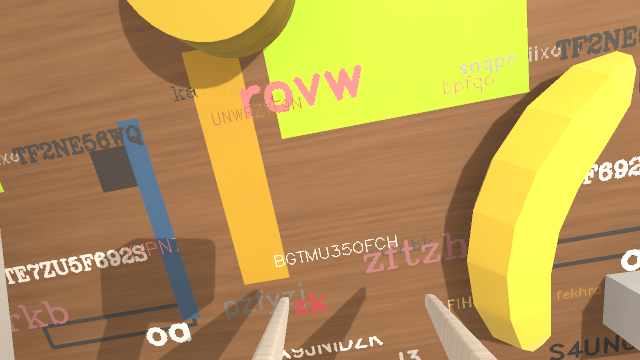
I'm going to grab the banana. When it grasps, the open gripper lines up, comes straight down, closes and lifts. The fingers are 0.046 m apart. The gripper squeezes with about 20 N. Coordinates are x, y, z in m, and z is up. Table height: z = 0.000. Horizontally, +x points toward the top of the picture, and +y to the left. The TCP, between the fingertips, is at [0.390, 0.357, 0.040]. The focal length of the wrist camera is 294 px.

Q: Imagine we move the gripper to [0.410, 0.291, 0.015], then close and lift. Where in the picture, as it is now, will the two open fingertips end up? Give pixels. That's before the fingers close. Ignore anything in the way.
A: [456, 222] and [571, 219]

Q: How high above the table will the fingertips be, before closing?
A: 0.015 m

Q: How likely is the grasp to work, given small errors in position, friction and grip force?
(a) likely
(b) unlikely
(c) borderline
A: c
